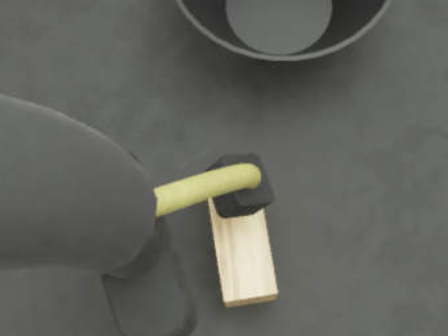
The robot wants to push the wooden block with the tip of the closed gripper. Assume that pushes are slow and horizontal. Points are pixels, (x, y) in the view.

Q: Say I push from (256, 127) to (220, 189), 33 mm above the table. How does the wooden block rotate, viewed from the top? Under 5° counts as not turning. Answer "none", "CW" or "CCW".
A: CCW
